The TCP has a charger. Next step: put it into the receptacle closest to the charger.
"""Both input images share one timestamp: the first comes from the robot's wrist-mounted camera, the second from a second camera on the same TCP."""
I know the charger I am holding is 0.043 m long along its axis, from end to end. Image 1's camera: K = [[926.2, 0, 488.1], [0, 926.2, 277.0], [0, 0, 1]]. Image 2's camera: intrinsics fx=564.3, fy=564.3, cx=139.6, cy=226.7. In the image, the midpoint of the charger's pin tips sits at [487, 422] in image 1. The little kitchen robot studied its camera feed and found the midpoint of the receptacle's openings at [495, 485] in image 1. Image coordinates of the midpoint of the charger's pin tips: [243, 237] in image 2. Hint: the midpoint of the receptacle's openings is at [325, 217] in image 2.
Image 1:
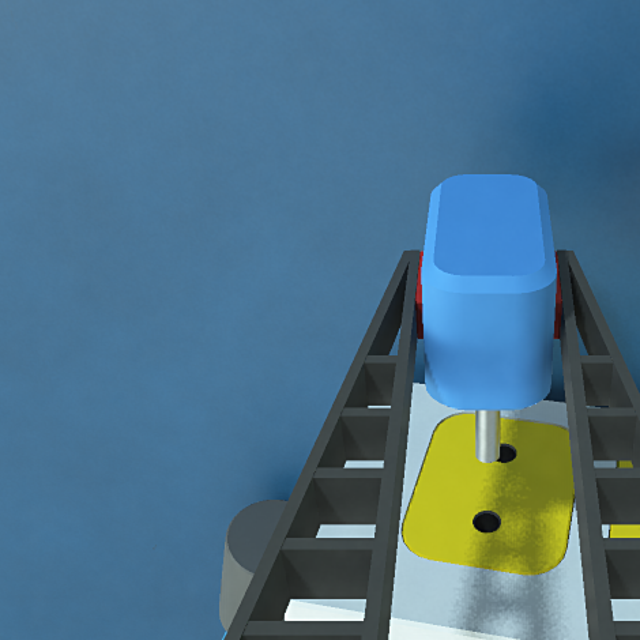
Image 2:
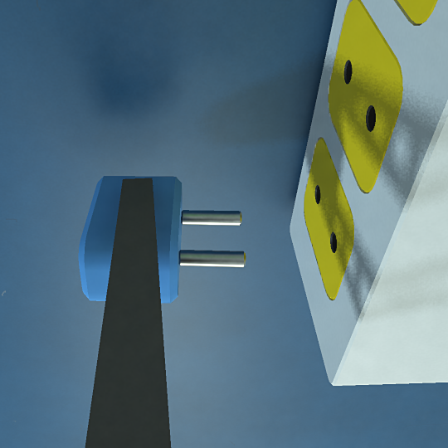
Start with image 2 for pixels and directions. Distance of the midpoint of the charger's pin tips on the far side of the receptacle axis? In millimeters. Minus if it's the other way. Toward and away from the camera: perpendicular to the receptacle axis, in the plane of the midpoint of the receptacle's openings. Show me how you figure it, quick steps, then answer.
Image 2: tip at [243, 237], receptacle at [325, 217]
Image 1: tip at [487, 422], receptacle at [495, 485]
Let g be the gap along the axis, d the offset away from image 2's camera, and s the offset downward in image 2
s ≈ 4.8 mm
In image 2 it looks 21.8 mm out along the axis: 0.96 g + 0.29 d = 21.8
In image 1 it looks -1.6 mm across the axis (right is positive): -0.6 d - 0.8 s = -1.6
Solving: g = 23.8 mm, d = -3.7 mm
Answer: -3.7
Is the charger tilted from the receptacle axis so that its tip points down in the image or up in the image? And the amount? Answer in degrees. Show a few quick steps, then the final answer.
Tip at [243, 237]
30 mm back along its center line: [135, 235]
If it were straight, that would be at [135, 242]
The difference has a component of 6.4 px up in the image
At about 3.56 px/mm, that's 6.4 / 3.56 = 1.8 mm
Its rear end leans asin(1.8 / 30) = 3° that way, so its tip points down in the image
Answer: 3° down
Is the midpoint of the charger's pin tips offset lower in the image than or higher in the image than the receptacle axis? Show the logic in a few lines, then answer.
Tip at [243, 237], receptacle at [325, 217]
Gap along the axis ≈ 23.9 mm
Pushed straight in, it lands at [330, 234]
Its miss has a component of 17.1 px down in the image
Scale that way ≈ 3.58 px/mm
Offset = 17.1 / 3.58 = 4.8 mm
Answer: Lower
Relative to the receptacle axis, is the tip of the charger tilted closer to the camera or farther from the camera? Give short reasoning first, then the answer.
If it were straight, the charger would be seen about 81° from end-on
It's seen about 85° from end-on
Its rear end leans 85 - 81 = 4° farther from the camera, so its tip points closer to the camera
Answer: Closer
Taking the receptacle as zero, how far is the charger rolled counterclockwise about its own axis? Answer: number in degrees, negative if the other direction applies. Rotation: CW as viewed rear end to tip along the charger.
11
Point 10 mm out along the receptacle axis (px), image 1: [495, 452]
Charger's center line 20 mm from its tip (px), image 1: [488, 334]
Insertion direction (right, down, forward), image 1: [0.00, 0.81, 0.58]
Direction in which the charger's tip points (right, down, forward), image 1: [-0.01, 0.86, 0.50]
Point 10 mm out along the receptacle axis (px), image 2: [289, 219]
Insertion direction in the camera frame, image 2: [1.00, -0.04, -0.03]
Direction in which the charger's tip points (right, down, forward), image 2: [0.99, 0.02, -0.10]
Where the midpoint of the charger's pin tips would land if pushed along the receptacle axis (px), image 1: [487, 507]
